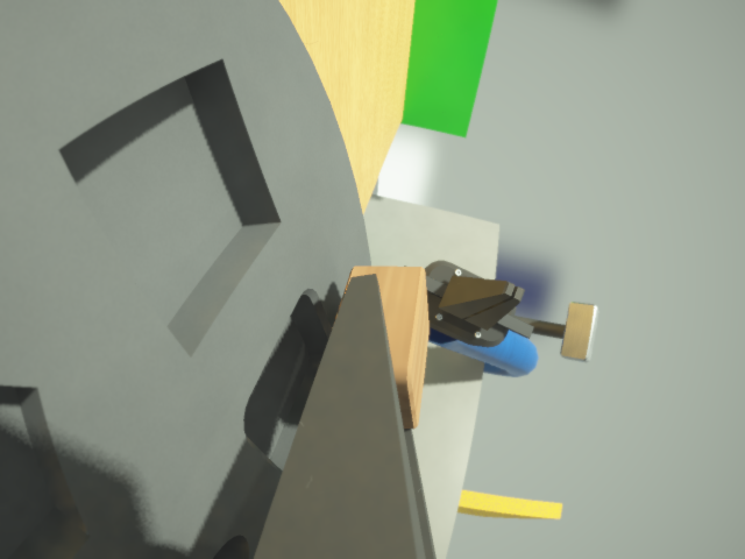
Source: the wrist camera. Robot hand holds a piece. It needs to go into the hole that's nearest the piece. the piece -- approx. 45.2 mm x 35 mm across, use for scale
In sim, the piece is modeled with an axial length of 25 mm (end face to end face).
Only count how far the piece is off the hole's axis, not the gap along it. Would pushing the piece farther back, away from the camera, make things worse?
Yes

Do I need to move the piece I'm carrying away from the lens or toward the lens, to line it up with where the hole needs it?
I need to move it toward the lens.

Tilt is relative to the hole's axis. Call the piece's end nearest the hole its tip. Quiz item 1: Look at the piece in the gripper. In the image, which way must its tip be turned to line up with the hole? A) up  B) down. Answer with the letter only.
A

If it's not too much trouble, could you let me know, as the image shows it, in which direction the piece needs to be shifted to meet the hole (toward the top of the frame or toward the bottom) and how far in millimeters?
Toward the bottom of the frame, 16 mm

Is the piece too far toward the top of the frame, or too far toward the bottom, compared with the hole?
Too far toward the top

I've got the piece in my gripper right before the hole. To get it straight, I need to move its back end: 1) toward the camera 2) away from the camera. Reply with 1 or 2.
1

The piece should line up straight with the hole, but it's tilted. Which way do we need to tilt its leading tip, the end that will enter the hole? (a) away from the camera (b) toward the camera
a

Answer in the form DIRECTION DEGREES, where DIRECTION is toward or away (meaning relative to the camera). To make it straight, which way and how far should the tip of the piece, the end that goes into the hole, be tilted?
away 4.8
